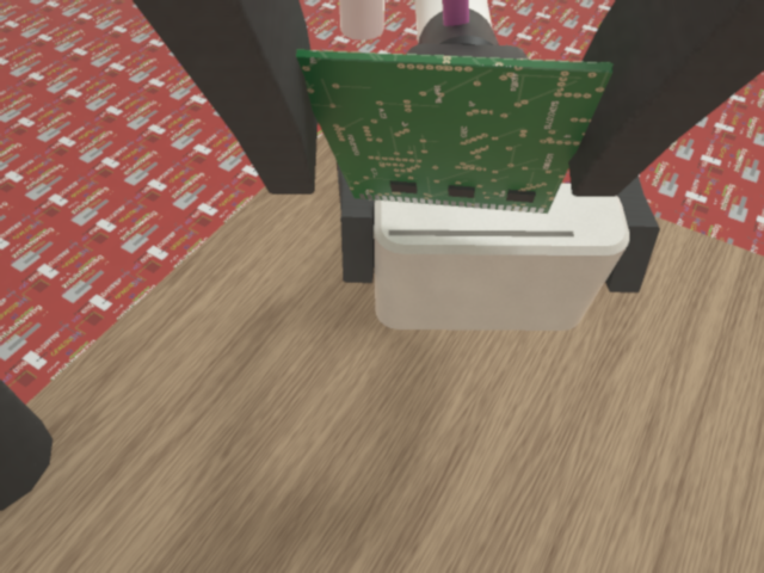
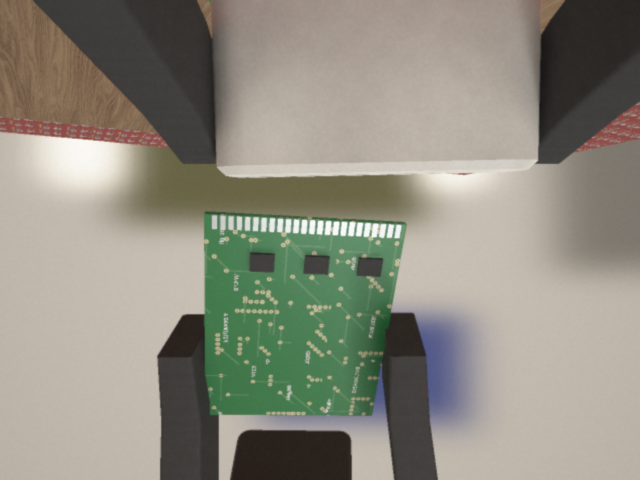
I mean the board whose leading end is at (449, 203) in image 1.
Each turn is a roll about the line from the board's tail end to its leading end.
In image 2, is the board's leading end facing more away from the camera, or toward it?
Toward

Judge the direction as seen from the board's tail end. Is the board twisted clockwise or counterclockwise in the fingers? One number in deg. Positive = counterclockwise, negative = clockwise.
-7

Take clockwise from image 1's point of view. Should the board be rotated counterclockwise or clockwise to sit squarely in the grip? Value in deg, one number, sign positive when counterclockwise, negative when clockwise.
7
